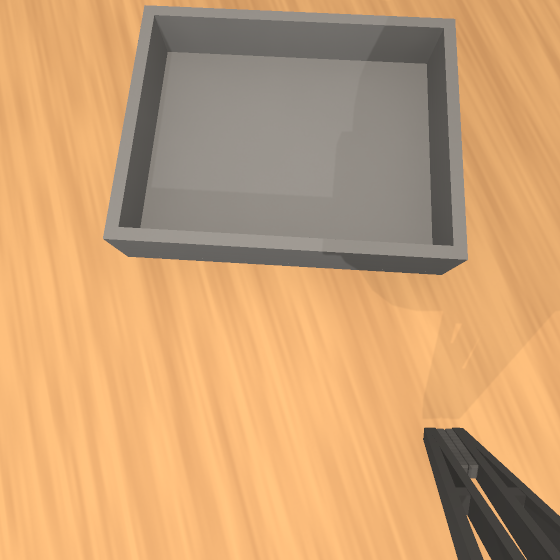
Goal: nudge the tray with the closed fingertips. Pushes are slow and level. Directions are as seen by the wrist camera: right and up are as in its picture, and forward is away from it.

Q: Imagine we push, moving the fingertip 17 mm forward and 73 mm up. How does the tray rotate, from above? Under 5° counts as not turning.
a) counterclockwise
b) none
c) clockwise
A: a
